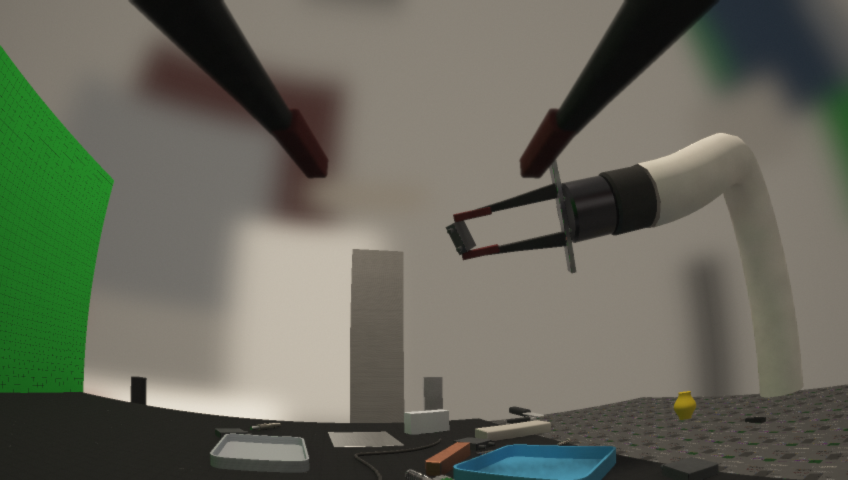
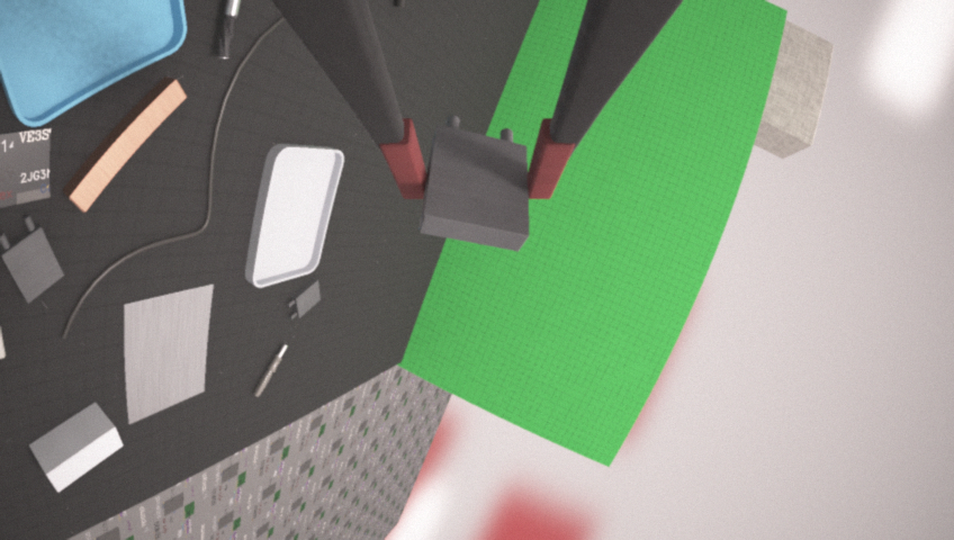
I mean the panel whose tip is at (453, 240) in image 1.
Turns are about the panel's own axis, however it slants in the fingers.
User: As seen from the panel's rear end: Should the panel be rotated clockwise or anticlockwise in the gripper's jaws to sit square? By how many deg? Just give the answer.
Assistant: 15.9° anticlockwise

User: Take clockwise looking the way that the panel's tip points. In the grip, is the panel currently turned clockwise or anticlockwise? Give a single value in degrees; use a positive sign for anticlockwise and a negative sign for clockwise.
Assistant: -15.9

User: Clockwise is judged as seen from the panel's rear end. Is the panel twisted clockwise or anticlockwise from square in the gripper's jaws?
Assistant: clockwise

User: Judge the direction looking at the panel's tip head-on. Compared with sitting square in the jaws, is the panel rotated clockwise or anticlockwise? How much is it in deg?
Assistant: 15.9° anticlockwise
